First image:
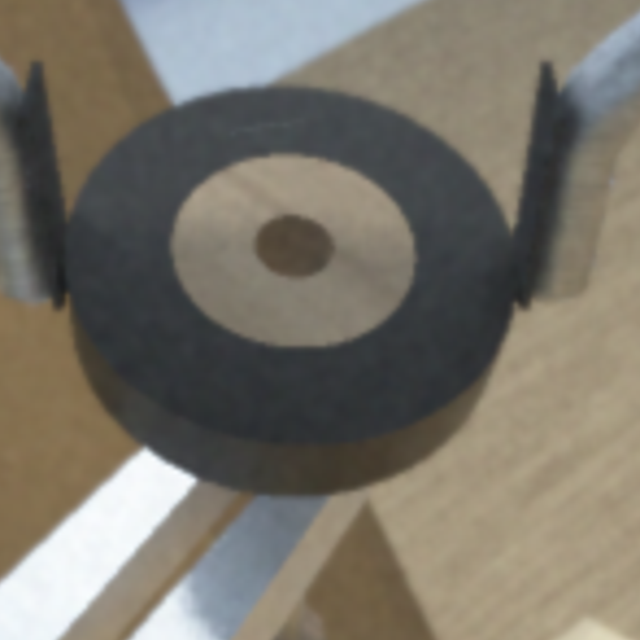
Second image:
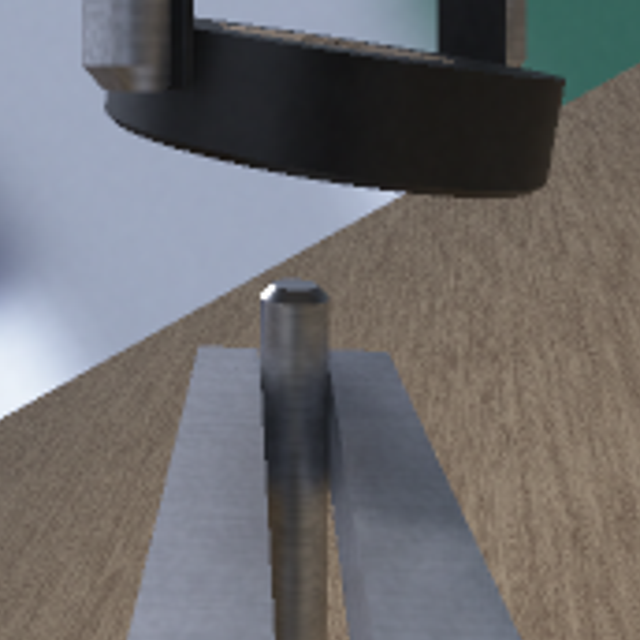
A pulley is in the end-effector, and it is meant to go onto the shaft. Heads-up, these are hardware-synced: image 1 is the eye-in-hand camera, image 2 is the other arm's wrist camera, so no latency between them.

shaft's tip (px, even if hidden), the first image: [275, 385]
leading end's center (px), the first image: [285, 310]
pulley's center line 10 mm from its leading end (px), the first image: [294, 245]
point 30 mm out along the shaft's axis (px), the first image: [272, 167]
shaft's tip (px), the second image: [295, 284]
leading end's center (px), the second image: [317, 146]
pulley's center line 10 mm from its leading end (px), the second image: [333, 42]
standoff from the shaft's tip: 13.4 mm
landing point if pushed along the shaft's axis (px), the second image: [315, 286]
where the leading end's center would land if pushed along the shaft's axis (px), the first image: [286, 397]
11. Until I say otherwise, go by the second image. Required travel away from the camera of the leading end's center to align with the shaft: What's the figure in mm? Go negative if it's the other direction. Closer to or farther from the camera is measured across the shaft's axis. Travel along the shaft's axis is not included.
0.4
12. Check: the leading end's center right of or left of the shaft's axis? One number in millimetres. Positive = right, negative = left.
2.0
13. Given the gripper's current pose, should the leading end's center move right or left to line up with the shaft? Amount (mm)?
left, 2.0 mm
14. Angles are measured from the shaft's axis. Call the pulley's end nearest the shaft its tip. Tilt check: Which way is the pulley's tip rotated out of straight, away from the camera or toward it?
The tip is rotated 2° away from the camera.
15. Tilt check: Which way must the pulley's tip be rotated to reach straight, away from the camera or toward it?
The tip must be rotated 2° toward the camera.
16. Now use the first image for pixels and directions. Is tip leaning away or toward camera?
away
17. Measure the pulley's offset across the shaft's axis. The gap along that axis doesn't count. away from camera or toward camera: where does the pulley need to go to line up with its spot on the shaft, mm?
away from camera, 1.7 mm
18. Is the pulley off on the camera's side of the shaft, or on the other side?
the camera's side
